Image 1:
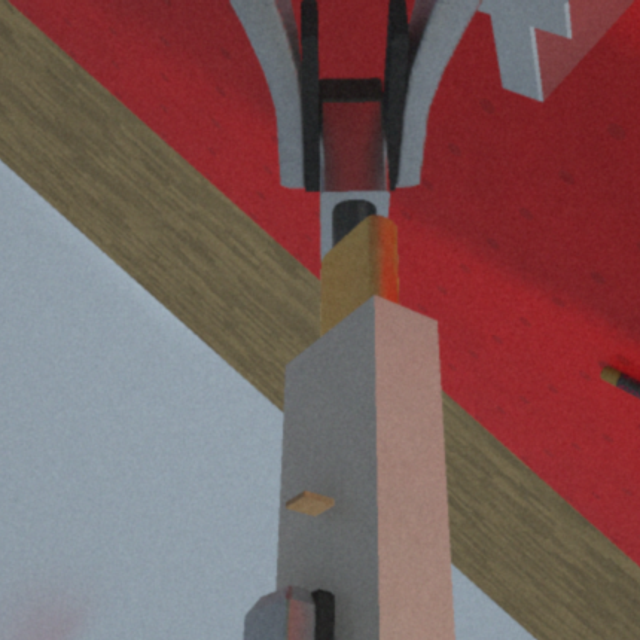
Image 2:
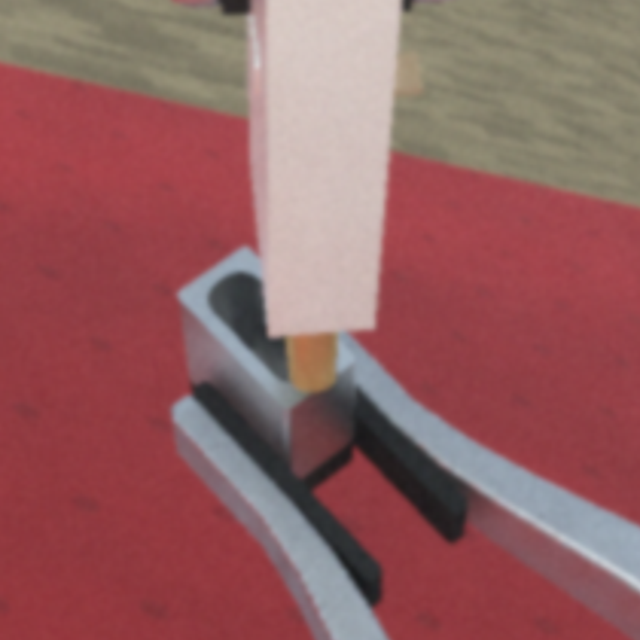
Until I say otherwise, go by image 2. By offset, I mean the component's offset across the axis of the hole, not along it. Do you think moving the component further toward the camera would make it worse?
Yes
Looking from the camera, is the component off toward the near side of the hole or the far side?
Near side
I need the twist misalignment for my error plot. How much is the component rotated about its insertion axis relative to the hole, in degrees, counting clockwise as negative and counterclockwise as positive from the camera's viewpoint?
-34.1°
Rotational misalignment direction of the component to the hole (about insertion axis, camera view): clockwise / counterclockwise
clockwise
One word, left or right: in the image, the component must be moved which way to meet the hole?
left
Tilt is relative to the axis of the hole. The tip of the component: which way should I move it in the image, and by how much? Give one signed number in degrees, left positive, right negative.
-1.6°
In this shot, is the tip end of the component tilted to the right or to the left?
It's tilted to the left.
